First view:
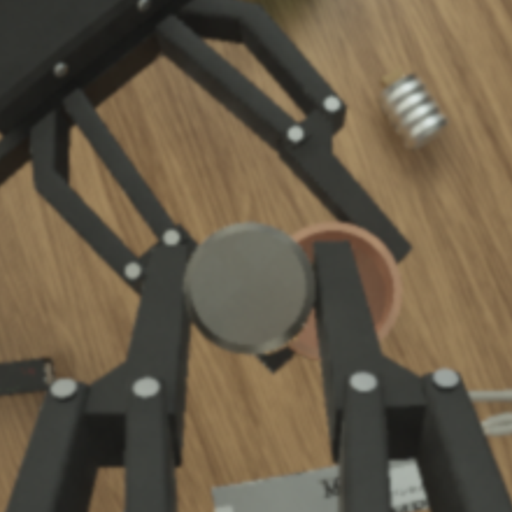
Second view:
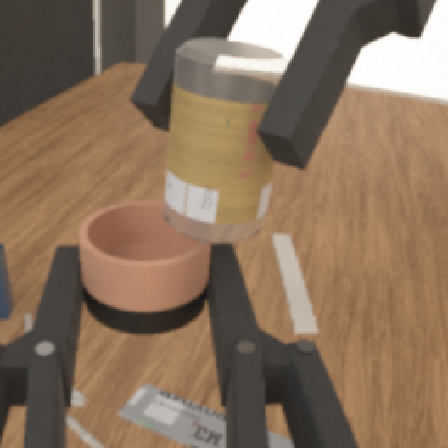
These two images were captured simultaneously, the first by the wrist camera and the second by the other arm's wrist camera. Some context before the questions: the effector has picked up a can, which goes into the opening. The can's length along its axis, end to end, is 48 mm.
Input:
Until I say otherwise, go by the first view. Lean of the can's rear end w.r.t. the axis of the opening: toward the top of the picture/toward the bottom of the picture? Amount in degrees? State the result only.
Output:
down, 1.9 degrees

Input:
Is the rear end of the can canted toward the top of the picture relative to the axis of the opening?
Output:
no

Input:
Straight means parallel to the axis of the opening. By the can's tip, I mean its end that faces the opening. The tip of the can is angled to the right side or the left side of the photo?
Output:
It is angled to the right side.

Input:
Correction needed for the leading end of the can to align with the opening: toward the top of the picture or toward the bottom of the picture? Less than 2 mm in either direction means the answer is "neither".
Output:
up
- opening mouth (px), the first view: (333, 290)
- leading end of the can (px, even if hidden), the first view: (259, 302)
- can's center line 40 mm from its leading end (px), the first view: (250, 290)
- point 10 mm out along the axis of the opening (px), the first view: (337, 286)
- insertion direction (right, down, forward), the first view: [0.00, 0.16, 0.99]
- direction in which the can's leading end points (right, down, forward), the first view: [0.05, 0.12, 0.99]
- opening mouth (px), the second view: (145, 230)
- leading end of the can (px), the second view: (212, 221)
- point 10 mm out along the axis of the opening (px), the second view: (144, 199)
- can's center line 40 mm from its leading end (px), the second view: (231, 78)
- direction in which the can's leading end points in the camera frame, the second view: [-0.07, 0.85, 0.52]
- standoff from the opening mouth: 9 mm
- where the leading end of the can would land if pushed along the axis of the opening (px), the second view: (211, 248)
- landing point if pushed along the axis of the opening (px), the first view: (259, 304)

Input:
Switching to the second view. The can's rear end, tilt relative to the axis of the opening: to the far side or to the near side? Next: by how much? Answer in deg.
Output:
near side, 0.4 degrees

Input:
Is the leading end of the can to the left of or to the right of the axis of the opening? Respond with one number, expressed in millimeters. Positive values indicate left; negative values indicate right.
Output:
-19

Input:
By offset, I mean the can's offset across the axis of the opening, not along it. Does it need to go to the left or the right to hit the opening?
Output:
left
